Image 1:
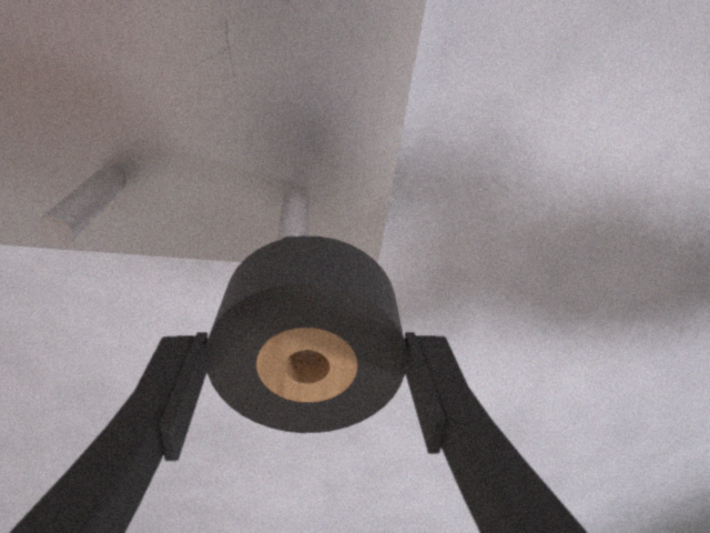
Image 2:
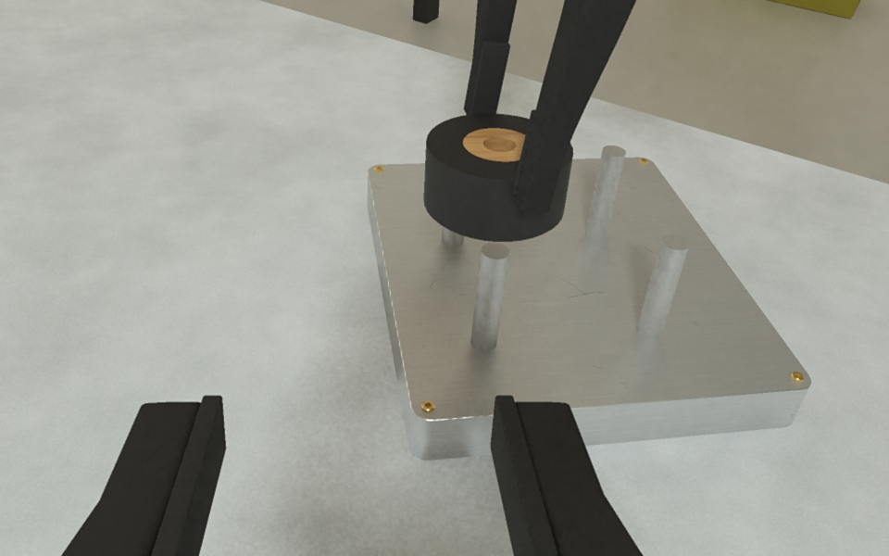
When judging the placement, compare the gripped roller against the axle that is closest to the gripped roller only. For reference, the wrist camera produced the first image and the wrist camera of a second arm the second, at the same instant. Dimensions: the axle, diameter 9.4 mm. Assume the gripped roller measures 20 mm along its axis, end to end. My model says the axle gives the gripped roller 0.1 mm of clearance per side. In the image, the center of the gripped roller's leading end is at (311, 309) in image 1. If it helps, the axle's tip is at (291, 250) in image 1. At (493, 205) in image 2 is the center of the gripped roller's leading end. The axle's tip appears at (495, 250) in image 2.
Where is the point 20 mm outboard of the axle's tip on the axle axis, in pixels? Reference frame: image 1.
(288, 289)

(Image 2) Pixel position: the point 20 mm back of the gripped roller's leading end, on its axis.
(499, 145)

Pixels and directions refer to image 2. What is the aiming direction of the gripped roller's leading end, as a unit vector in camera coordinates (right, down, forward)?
[-0.05, 0.81, 0.58]

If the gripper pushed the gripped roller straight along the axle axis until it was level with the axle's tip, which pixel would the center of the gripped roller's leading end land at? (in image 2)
(486, 262)

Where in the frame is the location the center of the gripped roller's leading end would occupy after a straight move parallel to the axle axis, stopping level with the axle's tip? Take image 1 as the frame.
(311, 264)

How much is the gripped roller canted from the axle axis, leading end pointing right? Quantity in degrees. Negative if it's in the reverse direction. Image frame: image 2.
1

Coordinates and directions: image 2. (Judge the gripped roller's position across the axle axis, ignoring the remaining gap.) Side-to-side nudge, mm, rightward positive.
2.4 mm

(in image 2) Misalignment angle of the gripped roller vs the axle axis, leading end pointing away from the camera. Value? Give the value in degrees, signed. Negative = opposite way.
-2

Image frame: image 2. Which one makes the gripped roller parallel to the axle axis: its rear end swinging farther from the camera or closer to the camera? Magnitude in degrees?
Closer, 2°

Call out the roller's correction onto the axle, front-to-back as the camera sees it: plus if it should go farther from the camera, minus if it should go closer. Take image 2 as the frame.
+7.0 mm

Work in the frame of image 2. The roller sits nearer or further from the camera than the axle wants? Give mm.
Nearer, 7.0 mm.

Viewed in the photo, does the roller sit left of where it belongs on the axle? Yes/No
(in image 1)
No

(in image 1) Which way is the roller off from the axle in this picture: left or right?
right
